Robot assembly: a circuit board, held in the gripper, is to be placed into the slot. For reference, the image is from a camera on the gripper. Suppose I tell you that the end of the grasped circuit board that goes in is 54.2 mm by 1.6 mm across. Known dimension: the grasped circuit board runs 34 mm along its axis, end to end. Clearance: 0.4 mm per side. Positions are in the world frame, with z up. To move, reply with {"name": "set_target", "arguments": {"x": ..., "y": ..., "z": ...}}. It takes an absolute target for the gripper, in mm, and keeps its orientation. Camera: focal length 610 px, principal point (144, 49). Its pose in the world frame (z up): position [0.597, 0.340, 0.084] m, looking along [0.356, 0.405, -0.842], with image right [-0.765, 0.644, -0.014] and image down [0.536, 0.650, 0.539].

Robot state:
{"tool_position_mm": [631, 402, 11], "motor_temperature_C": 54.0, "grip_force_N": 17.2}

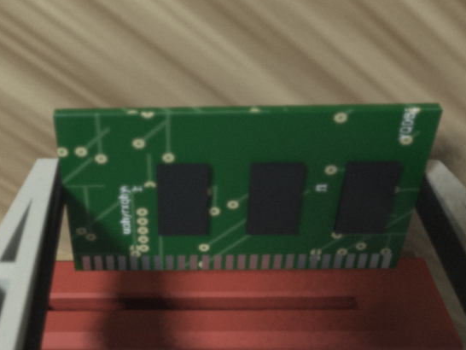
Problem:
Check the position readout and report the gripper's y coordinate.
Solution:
402 mm
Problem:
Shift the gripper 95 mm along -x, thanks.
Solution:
{"name": "set_target", "arguments": {"x": 536, "y": 402, "z": 11}}
